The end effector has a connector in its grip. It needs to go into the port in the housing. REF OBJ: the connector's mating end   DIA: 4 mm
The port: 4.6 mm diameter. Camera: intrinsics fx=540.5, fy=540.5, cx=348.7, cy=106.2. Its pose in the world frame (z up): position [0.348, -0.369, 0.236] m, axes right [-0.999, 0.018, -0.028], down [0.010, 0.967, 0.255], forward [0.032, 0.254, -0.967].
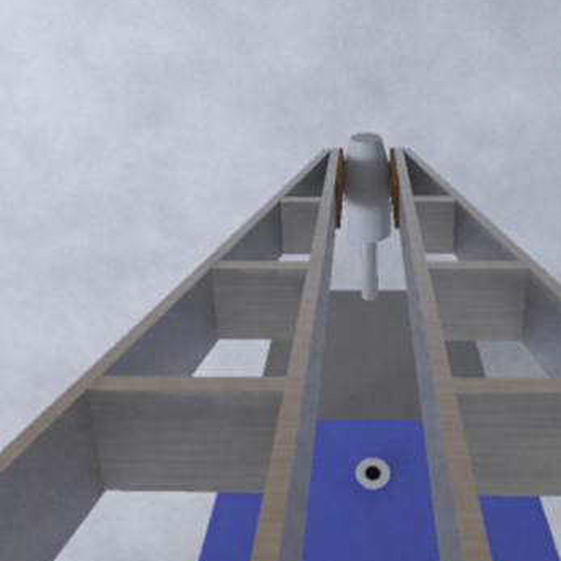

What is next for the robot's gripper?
It's lined up and straight, so guide it straight in.

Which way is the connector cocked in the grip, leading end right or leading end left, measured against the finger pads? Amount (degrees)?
0.9 degrees right

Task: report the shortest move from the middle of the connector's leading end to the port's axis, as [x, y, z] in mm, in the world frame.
[-0.3, 0.0, 0.0]

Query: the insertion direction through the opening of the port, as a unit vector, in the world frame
[0.00, 1.00, 0.00]
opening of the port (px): (372, 473)
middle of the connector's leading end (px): (370, 297)
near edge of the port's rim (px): (372, 480)
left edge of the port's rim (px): (364, 472)
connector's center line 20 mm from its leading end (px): (368, 223)
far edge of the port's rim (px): (372, 465)
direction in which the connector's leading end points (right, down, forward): [0.03, 0.96, 0.26]
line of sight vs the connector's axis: 55.3 degrees
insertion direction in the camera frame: [0.02, 0.97, 0.25]

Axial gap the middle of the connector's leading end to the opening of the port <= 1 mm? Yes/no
no
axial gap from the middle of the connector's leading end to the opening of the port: 54.3 mm
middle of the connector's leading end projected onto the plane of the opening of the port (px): (371, 473)
